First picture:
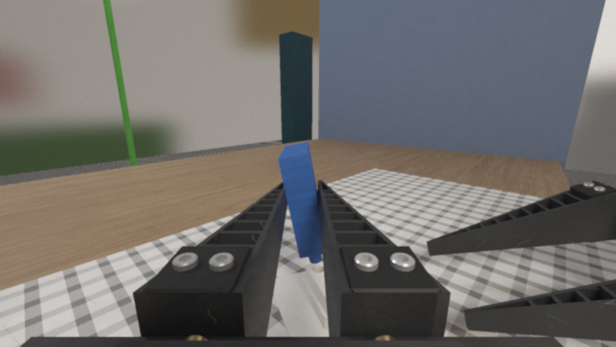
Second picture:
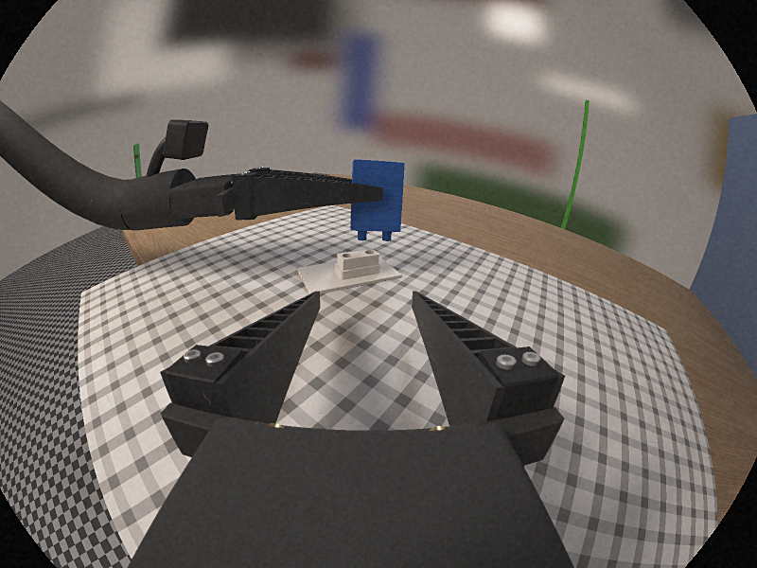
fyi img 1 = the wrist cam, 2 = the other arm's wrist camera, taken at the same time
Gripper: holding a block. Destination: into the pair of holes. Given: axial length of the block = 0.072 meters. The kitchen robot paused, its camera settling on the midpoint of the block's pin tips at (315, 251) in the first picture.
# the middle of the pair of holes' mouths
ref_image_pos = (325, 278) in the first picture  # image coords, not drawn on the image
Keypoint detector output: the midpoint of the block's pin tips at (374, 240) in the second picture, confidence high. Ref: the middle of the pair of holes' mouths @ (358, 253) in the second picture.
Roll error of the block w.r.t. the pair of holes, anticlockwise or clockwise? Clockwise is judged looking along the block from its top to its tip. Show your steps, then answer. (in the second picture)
Across its tip, its midline runs from (357, 239) to (390, 240)
Matched to the pair of holes, that would run from (359, 241) to (388, 239)
So it's rolled about 21° clockwise
Answer: clockwise
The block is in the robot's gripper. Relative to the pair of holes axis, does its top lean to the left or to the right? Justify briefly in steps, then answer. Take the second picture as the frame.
Tip at (374, 240)
50 mm back along its center line: (377, 186)
If it were straight, that would be at (379, 186)
The difference has a component of 1.8 px to the left
At about 1.14 px/mm, that's 1.8 / 1.14 = 1.6 mm
Its top leans asin(1.6 / 50) = 2° that way, so its tip points to the right
Answer: left
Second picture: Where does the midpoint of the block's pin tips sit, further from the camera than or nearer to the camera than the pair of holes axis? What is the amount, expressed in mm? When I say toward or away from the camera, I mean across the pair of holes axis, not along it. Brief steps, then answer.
The second picture: tip at (374, 240), pair of holes at (358, 253)
The first picture: tip at (315, 251), pair of holes at (325, 278)
Let g be the gap along the axis, d the offset away from the second picture's camera, and s the offset to the right in the second picture
s ≈ 13.4 mm
In the second picture it looks 13.6 mm out along the axis: 0.91 g + 0.41 d - 0.01 s = 13.6
In the first picture it looks -7.1 mm across the axis (right is positive): -1.0 d + 0.06 s = -7.1
Solving: g = 11.5 mm, d = 7.9 mm
Answer: further, 7.9 mm
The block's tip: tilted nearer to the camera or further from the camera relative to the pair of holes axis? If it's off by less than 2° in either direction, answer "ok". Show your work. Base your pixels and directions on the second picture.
If it were straight, the block would be seen about 69° from end-on
It's seen about 80° from end-on
Its top leans 80 - 69 = 11° further from the camera, so its tip points nearer to the camera
Answer: nearer
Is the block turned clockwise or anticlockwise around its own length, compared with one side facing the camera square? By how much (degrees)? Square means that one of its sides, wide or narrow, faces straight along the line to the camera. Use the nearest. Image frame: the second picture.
anticlockwise, 9°
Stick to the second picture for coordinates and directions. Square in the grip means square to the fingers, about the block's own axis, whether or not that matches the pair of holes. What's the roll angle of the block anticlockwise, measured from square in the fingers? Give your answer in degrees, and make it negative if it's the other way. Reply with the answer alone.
0
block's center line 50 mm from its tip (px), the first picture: (301, 182)
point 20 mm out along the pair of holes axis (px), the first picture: (325, 251)
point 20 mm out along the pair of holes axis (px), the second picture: (359, 233)
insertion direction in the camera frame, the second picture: [-0.08, 0.86, 0.51]
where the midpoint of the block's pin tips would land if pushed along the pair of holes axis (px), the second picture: (373, 251)
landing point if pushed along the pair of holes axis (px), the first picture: (315, 265)
